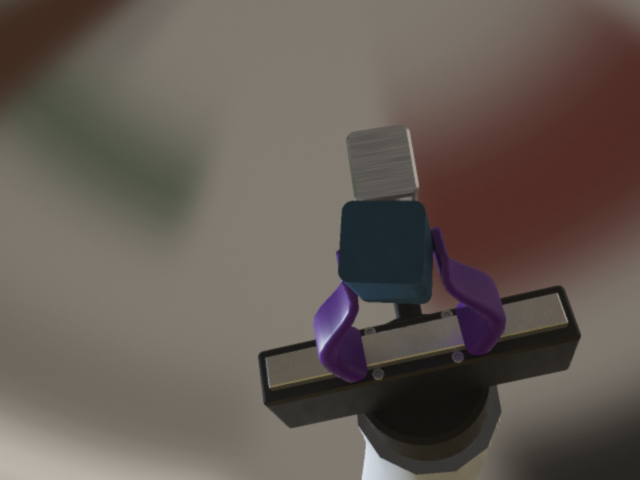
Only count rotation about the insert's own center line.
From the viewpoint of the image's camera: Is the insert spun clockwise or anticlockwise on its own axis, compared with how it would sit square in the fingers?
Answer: clockwise

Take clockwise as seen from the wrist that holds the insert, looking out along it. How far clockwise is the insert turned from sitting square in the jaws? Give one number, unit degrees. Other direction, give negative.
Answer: -15
